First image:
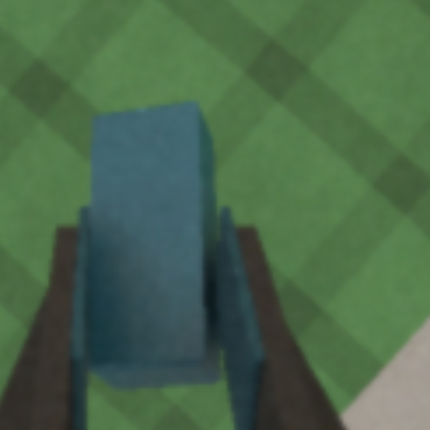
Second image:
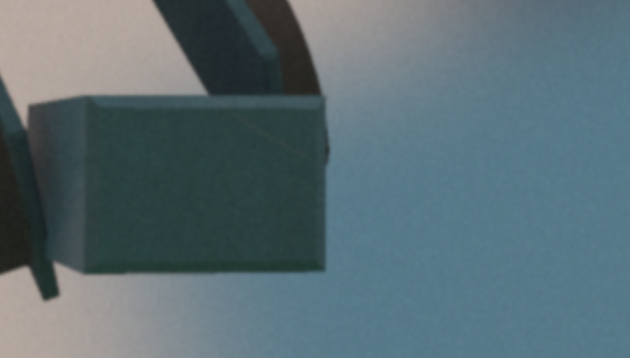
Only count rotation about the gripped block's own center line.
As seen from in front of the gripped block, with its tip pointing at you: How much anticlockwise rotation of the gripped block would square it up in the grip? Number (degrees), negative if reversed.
+17
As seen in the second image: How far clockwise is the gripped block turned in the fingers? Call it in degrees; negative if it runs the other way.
+17
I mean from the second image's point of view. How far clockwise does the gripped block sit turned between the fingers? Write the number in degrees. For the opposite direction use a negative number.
+17
